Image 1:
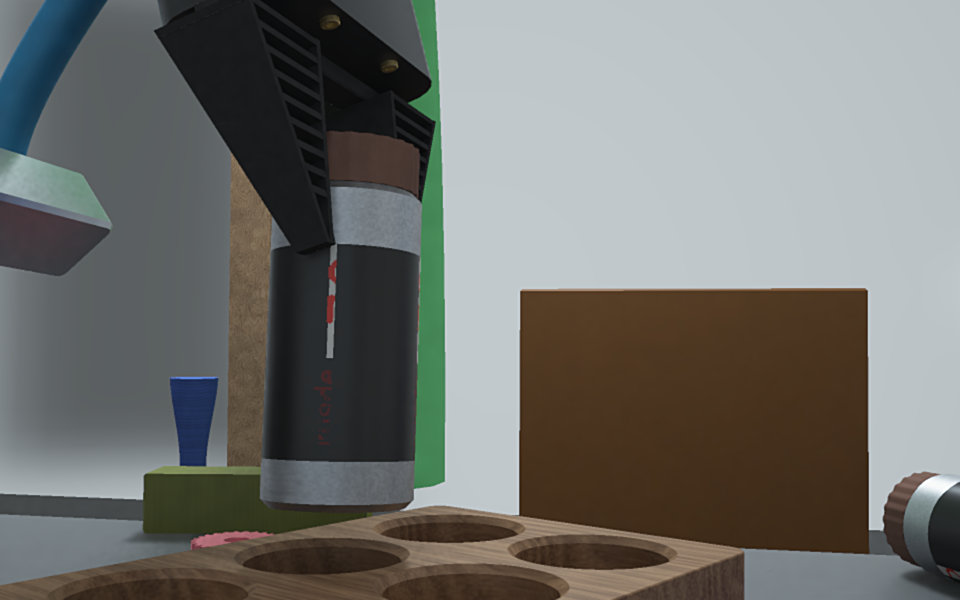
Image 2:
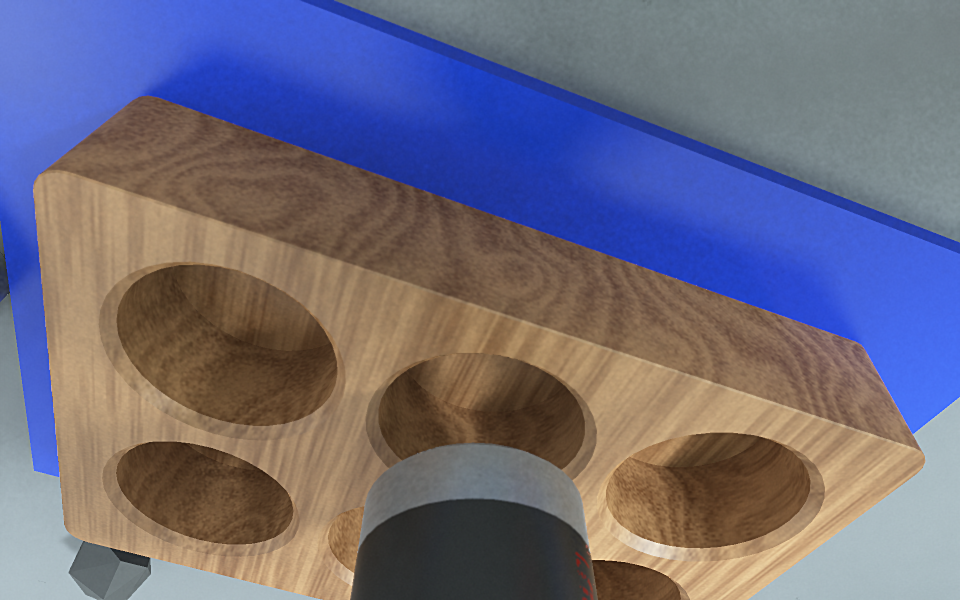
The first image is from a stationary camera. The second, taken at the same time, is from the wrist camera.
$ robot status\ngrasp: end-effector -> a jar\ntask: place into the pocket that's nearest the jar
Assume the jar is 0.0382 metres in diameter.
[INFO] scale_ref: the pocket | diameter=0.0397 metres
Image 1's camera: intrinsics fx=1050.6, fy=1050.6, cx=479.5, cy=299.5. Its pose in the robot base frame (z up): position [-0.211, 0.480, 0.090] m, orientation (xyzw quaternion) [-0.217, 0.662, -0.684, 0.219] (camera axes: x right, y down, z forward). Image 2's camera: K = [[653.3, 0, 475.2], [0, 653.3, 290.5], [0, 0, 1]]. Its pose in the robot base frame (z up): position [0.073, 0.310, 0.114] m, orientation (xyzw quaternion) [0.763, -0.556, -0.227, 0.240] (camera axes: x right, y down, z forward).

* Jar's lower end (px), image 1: [337, 506]
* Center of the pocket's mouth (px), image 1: [323, 554]
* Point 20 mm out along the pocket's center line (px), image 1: [323, 474]
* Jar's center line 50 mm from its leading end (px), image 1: [344, 308]
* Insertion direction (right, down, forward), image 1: [-0.01, 1.00, -0.03]
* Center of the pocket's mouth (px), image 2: [479, 436]
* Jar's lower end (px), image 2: [473, 505]
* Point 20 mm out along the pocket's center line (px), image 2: [470, 532]
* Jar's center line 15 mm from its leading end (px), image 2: [473, 586]
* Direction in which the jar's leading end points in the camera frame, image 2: [0.00, -0.61, 0.79]
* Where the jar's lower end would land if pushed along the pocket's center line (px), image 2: [479, 449]
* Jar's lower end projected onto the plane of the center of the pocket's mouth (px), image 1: [336, 556]
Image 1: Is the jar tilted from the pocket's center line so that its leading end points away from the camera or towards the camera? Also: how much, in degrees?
Towards, 5°
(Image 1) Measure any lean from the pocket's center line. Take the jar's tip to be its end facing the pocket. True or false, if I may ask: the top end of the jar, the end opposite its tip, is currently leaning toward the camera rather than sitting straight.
False
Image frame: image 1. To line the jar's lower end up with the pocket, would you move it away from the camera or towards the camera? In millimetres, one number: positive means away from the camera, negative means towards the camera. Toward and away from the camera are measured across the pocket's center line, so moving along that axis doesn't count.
1.9
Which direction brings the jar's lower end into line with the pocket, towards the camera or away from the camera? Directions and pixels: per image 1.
Away
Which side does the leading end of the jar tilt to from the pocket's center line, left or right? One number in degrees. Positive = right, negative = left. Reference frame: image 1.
-1
